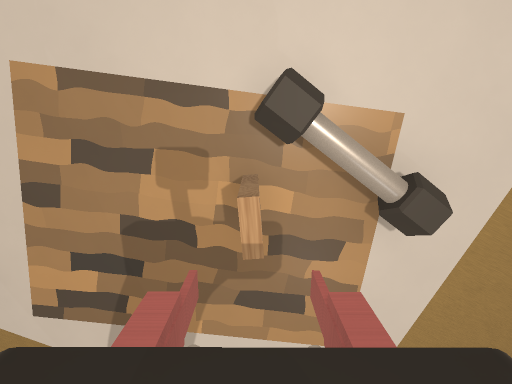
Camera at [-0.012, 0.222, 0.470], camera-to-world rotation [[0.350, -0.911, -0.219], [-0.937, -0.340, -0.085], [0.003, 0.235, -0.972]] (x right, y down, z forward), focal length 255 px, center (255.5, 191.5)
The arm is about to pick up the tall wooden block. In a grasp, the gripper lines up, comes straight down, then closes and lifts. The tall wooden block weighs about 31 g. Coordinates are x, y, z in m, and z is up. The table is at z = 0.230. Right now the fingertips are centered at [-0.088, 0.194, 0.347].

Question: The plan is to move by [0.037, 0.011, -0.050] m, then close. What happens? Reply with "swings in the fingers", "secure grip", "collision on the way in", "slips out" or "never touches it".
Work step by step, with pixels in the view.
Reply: Open fingertips: [213, 192] and [301, 192]
Their height above the table: 0.067 m
Way in: clear.
The fingers overlap it by 0.017 m from their tips.
Width at the pads: 0.015 m
Once gripped, the pads press on it head-on.
Weight: about 31 g
Center of mass: [251, 209], 0.018 m horizontally from the middle of where it's gripped
The pads can hold that.
Answer: secure grip

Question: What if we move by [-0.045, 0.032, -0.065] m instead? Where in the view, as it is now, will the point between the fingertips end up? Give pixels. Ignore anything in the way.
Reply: [199, 269]

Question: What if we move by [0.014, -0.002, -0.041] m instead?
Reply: [264, 232]

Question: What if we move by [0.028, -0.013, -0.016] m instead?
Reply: [291, 234]

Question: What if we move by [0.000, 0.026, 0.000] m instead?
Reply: [209, 267]

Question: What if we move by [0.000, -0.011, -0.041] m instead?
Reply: [268, 253]

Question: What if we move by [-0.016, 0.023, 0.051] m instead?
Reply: [177, 383]

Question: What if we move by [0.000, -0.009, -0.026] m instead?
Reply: [267, 263]

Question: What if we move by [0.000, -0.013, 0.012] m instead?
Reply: [278, 305]
